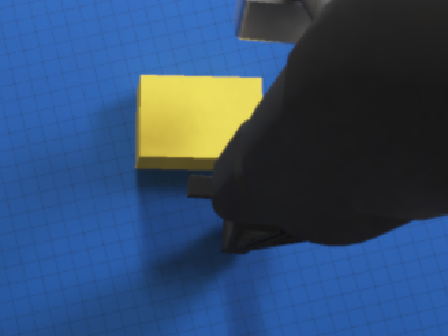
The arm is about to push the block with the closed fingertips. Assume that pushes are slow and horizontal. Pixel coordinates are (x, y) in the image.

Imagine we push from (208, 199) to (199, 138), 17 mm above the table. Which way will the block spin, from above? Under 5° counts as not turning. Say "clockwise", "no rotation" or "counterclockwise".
no rotation
